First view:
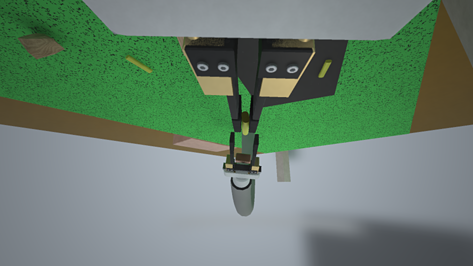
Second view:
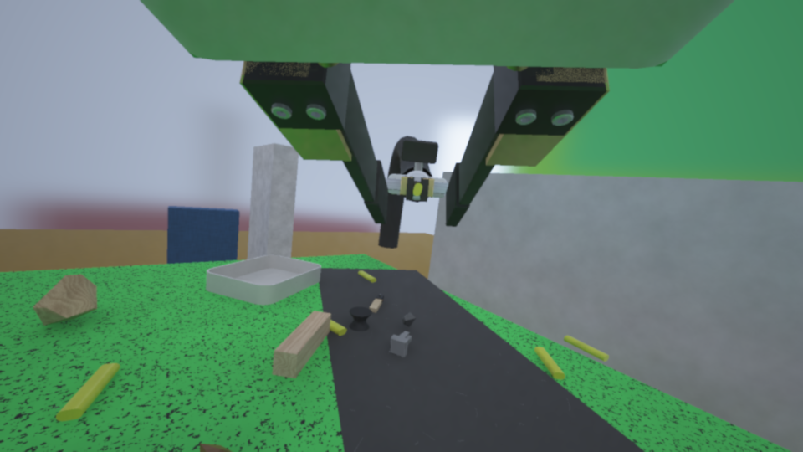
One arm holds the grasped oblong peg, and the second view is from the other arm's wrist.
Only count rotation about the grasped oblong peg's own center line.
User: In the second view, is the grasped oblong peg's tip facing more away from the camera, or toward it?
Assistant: toward

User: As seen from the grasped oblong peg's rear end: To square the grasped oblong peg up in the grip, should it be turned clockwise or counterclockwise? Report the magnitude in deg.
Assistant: clockwise, 12°
